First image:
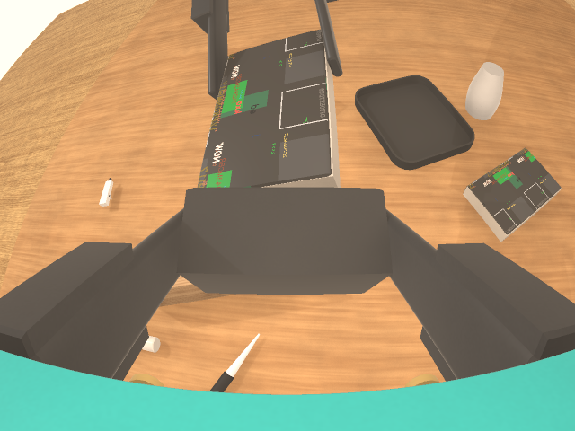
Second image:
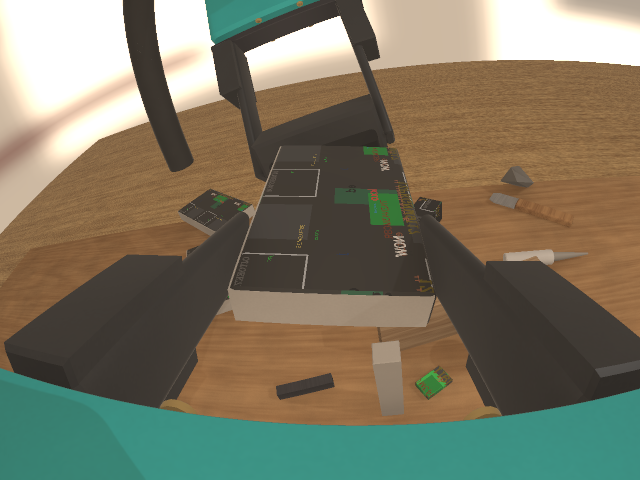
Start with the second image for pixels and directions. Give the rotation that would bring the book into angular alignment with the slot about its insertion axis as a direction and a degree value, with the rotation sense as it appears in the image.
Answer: anticlockwise 20 deg

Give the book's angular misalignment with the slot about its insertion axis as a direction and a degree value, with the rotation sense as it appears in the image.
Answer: clockwise 20 deg

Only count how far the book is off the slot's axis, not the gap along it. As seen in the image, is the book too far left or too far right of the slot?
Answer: Too far right

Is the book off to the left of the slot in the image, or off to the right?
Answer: It's off to the right.

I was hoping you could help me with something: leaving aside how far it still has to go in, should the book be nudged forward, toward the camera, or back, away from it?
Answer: back

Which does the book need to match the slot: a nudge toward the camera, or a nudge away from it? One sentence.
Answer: It needs a nudge away from the camera.

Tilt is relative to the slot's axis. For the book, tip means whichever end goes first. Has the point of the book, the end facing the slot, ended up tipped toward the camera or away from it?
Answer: Toward the camera

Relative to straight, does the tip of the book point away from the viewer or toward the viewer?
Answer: toward

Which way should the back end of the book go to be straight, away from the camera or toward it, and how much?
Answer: Toward the camera, 5 degrees.
